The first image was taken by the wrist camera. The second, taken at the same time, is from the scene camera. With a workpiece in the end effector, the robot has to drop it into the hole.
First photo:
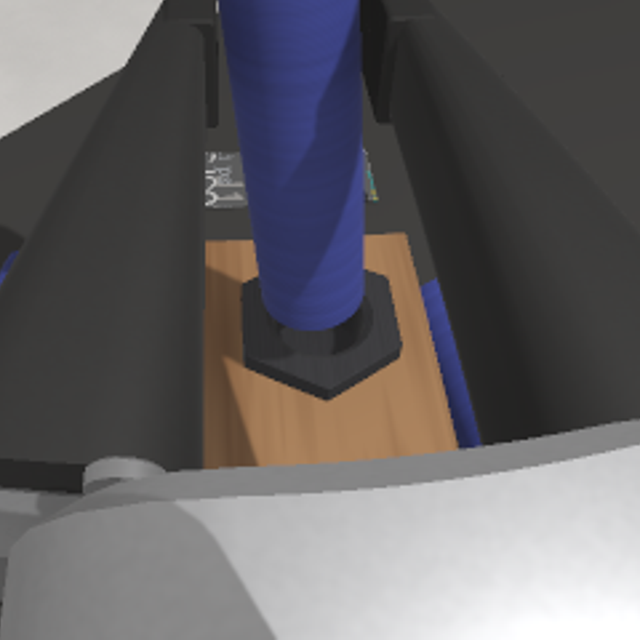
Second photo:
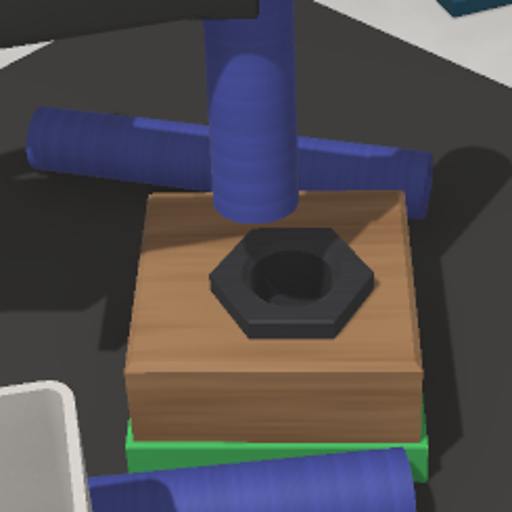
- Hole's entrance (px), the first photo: x=319, y=314
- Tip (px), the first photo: x=312, y=289
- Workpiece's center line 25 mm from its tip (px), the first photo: x=306, y=213
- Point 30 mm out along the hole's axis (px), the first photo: x=329, y=234
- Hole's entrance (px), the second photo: x=291, y=272
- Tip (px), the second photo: x=256, y=200
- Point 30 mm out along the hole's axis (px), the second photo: x=288, y=183
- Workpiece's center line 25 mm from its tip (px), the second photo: x=252, y=117
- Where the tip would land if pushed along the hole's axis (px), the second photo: x=259, y=262
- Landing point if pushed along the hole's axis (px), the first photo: x=306, y=343

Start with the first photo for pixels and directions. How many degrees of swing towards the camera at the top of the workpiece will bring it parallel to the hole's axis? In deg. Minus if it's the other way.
-1

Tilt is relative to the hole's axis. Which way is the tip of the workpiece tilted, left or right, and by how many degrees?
Right, 6 degrees

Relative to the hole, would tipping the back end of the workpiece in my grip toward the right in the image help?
Yes

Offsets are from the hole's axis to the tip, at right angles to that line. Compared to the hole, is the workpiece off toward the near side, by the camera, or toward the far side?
Toward the near side, 9 mm.
